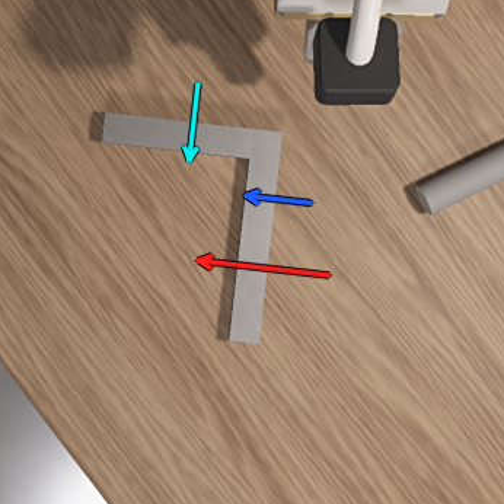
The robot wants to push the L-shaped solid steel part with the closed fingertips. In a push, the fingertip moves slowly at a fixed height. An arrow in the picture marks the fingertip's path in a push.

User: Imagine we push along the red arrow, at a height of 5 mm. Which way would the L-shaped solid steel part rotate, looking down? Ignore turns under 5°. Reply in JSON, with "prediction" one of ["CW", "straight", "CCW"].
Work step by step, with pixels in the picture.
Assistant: The push goes from (328, 275) to (198, 260).
In the picture, it goes mostly left.
The center of mass is at (223, 194).
The push's line passes below the center of mass.
Pushing left, below the center of mass, turns it clockwise.
Answer: {"prediction": "CW"}
